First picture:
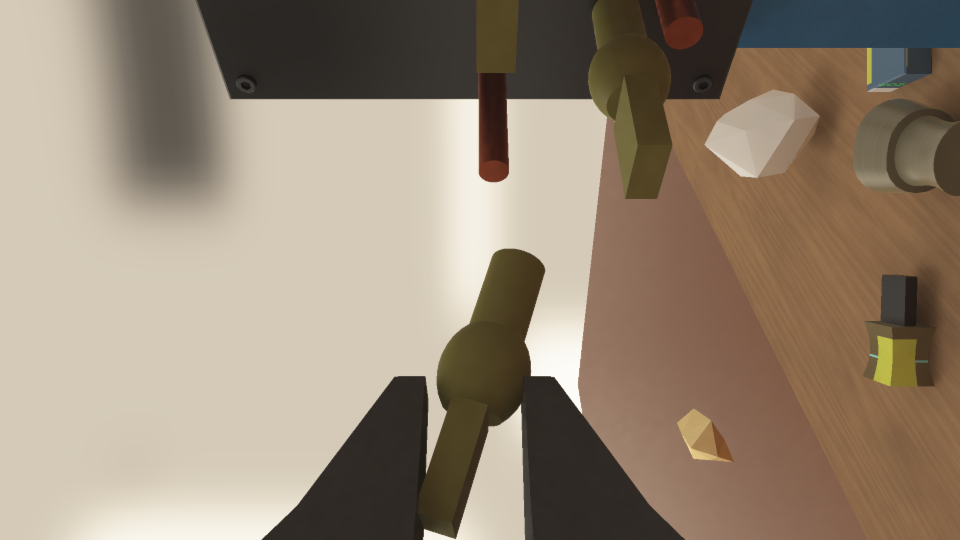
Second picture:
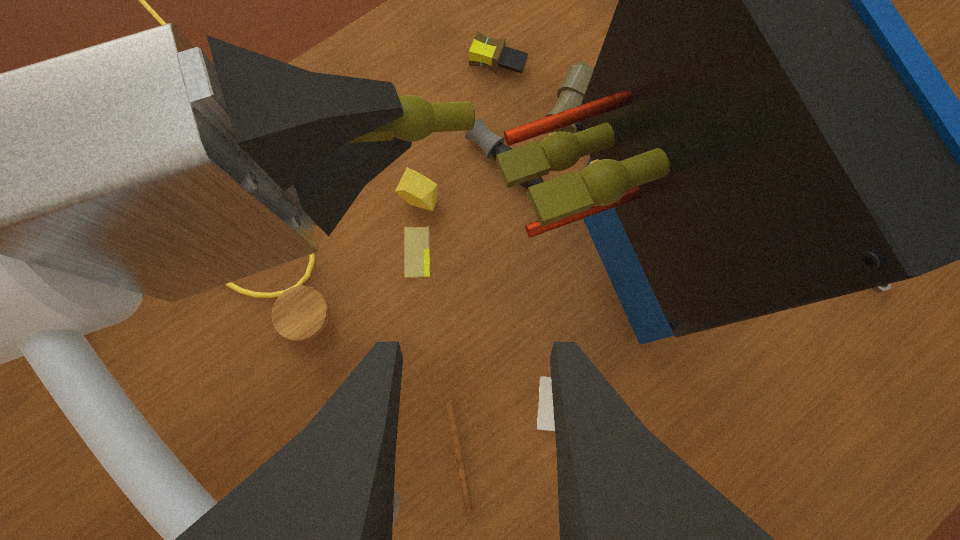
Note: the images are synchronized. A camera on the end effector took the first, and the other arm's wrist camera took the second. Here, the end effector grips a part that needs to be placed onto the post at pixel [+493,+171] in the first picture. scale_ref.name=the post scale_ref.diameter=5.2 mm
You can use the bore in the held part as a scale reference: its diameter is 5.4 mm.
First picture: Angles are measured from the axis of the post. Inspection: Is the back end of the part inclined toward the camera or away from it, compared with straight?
The back end is inclined 6° away from the camera.
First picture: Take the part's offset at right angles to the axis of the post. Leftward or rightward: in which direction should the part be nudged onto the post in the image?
Leftward
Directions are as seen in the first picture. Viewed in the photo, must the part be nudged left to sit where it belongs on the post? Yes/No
Yes
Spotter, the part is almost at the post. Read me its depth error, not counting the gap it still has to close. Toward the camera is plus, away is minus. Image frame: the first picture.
-15.2 mm
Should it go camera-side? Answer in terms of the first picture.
Yes.
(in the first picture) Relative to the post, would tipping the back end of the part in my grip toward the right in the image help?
Yes
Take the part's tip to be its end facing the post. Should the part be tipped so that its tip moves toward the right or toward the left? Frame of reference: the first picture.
Its tip should move toward the left.
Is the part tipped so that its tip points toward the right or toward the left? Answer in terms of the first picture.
Its tip points toward the right.
